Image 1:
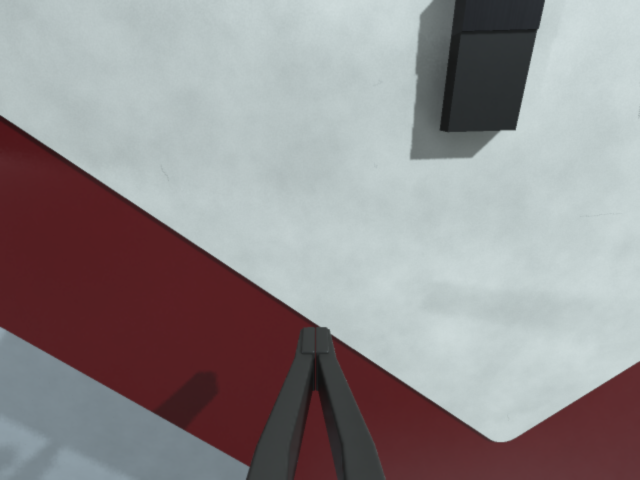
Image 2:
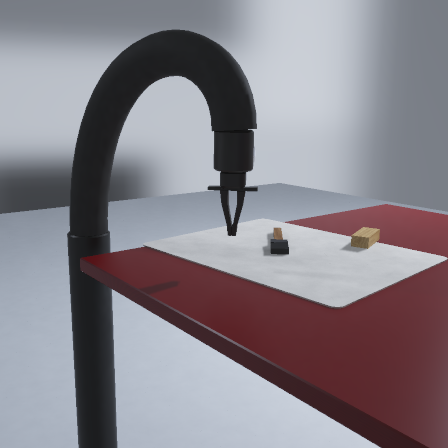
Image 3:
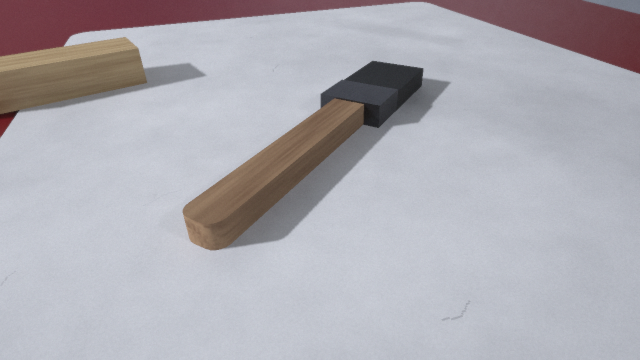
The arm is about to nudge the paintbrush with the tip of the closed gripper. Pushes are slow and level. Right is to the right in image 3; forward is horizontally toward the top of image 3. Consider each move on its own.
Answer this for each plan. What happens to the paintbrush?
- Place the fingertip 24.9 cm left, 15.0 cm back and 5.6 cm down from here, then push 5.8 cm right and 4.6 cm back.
It slides, and turns counterclockwise by about 20° (seen from above).
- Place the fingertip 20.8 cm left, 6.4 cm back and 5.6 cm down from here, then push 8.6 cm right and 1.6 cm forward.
It slides, and turns clockwise by about 15° (seen from above).
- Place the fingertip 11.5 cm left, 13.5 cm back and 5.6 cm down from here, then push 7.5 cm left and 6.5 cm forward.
It slides, and turns counterclockwise by about 30° (seen from above).
